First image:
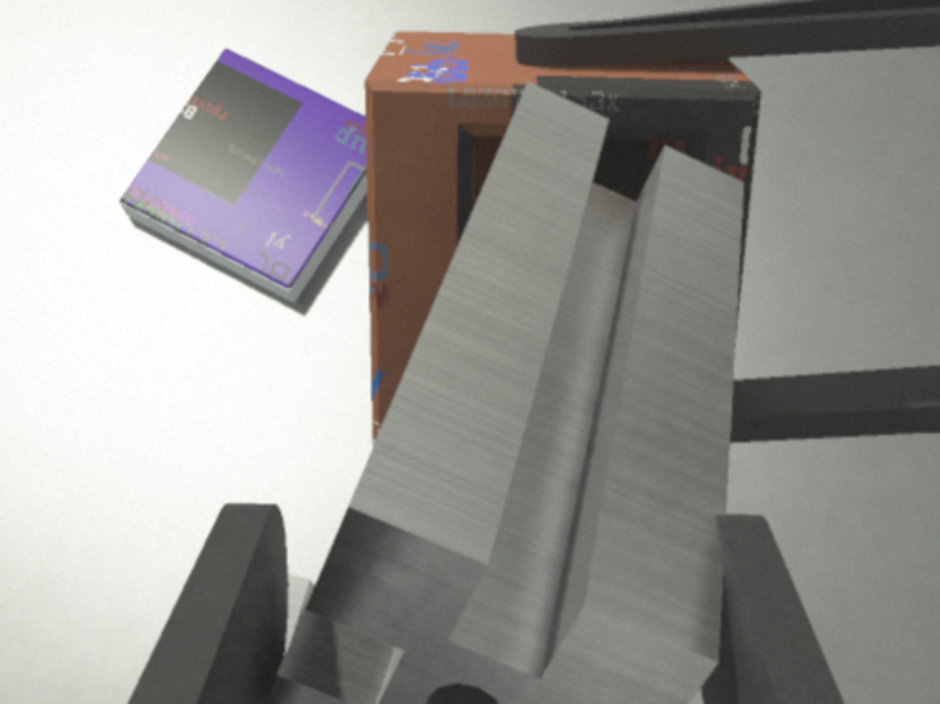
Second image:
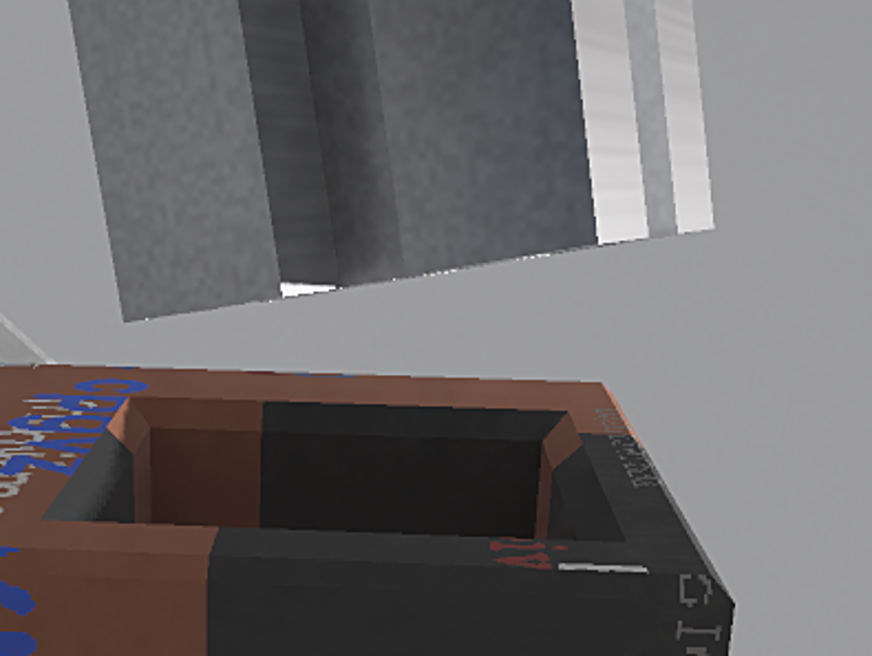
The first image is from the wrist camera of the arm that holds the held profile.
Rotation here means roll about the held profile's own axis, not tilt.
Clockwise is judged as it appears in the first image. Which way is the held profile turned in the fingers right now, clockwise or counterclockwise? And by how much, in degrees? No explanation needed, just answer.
20.8 degrees clockwise
